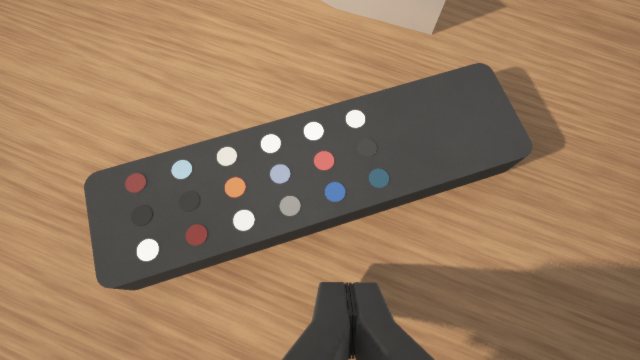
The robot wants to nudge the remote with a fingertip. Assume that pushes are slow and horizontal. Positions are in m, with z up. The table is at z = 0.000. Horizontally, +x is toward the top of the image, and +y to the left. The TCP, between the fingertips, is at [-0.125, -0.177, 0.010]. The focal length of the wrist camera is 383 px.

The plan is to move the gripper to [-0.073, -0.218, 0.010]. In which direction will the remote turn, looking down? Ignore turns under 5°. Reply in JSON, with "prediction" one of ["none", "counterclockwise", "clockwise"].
{"prediction": "counterclockwise"}
